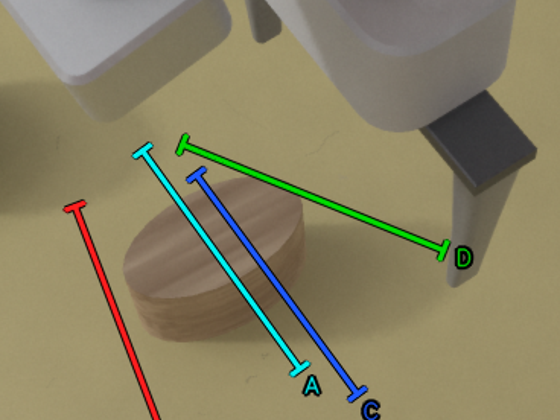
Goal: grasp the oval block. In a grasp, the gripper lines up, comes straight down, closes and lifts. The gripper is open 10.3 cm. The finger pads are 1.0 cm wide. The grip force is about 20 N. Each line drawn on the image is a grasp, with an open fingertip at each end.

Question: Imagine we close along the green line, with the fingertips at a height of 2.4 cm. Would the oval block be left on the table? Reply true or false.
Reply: true
